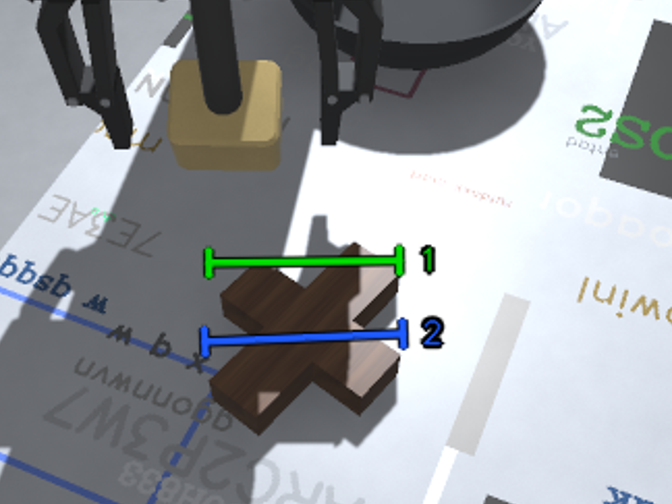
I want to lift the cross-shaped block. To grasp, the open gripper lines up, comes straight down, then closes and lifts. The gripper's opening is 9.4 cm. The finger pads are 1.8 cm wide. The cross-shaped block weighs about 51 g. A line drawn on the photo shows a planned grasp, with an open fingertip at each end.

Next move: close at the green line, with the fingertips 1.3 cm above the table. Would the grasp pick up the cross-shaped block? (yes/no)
no
